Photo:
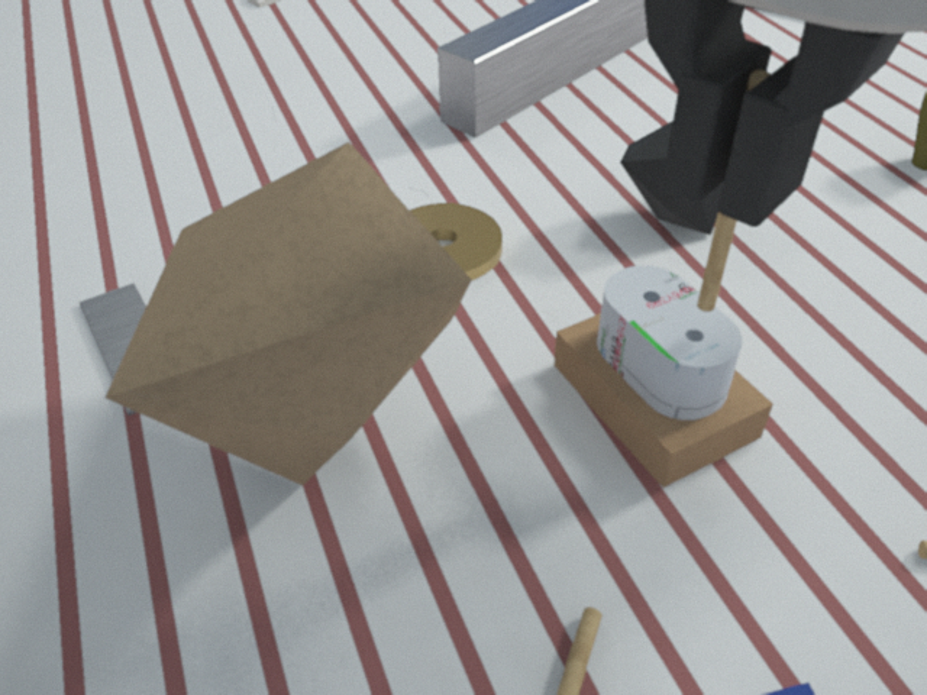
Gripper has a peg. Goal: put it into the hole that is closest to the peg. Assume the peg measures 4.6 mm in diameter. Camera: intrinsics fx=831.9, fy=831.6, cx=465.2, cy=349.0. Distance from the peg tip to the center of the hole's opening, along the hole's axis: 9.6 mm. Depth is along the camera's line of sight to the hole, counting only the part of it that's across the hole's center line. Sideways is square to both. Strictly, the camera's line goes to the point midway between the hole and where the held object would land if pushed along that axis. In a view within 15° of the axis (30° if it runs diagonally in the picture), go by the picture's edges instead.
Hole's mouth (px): (694, 335)
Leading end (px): (705, 306)
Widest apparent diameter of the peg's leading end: 19 px
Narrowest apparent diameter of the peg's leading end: 11 px
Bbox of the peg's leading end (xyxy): [696, 300, 714, 312]
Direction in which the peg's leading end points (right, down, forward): [0.02, 0.71, 0.70]
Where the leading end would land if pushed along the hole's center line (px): (699, 334)
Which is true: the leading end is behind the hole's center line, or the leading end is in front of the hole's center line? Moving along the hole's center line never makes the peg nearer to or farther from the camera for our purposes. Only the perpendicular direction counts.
Behind
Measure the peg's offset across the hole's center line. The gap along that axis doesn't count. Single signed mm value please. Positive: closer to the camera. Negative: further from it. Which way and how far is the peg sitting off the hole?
-0.9
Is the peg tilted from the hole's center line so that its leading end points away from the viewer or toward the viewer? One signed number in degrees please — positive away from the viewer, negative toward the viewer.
0
